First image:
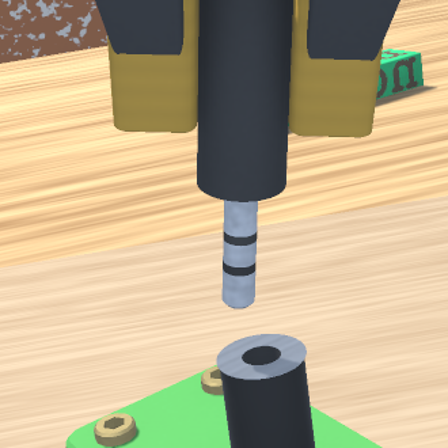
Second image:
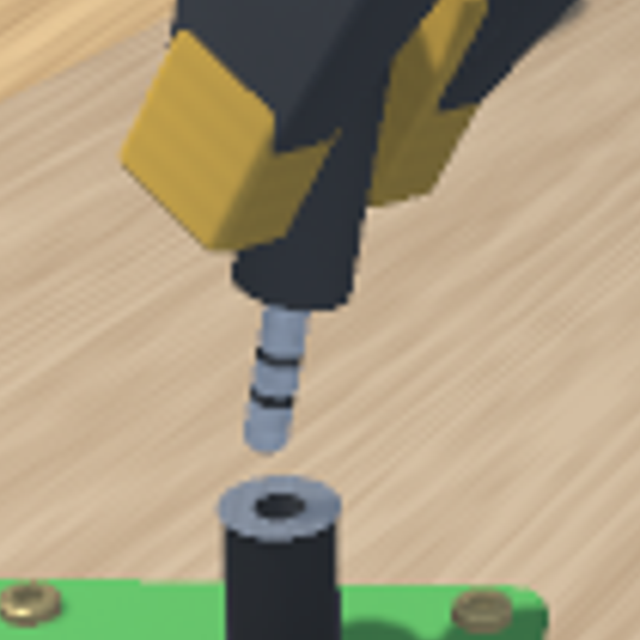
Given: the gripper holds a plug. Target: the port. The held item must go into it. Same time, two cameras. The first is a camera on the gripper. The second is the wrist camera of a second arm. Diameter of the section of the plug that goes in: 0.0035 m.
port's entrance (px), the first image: [261, 355]
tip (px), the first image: [238, 303]
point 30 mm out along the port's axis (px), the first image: [226, 87]
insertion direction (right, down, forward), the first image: [0.12, 0.97, 0.19]
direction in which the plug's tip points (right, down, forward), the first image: [-0.03, 0.96, 0.29]
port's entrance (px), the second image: [279, 506]
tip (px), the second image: [264, 446]
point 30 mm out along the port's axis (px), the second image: [267, 163]
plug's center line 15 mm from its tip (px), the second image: [293, 273]
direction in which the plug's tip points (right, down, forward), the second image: [-0.23, 0.88, 0.41]
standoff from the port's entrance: 6 mm
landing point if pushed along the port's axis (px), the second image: [267, 516]
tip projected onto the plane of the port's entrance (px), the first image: [245, 358]
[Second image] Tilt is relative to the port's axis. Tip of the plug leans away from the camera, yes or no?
No
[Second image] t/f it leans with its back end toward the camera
false
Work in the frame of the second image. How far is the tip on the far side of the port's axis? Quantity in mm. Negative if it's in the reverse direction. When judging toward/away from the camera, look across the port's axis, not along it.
-1
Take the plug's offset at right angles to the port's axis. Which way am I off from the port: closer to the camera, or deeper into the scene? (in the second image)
Closer to the camera.
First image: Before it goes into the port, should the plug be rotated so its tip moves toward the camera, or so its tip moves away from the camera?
It should be rotated so its tip moves toward the camera.
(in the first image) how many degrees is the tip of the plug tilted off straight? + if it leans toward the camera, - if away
-7°
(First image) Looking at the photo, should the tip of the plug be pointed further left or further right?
It should be pointed further right.
